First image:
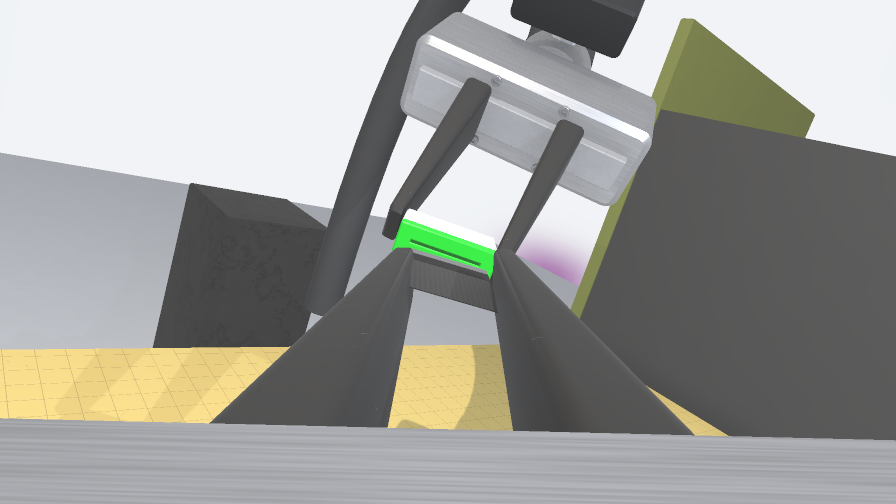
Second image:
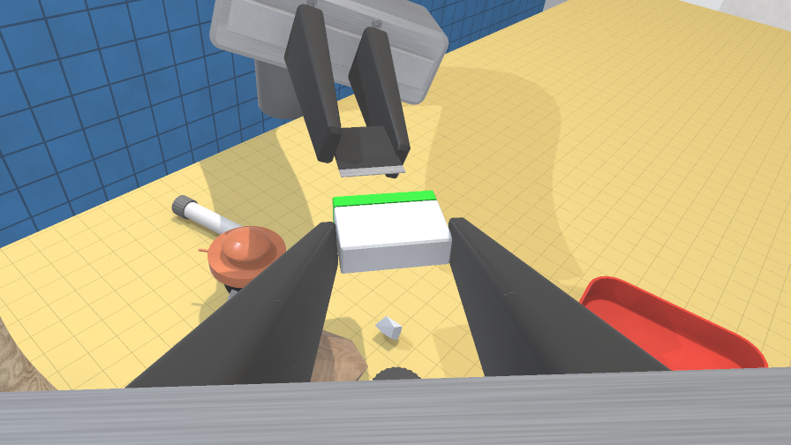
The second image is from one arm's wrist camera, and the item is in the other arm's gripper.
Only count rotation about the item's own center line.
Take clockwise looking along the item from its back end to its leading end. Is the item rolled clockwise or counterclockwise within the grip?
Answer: clockwise
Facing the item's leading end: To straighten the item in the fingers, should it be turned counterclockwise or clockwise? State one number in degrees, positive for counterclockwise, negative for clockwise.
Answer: -17
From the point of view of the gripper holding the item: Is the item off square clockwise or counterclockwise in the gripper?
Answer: clockwise
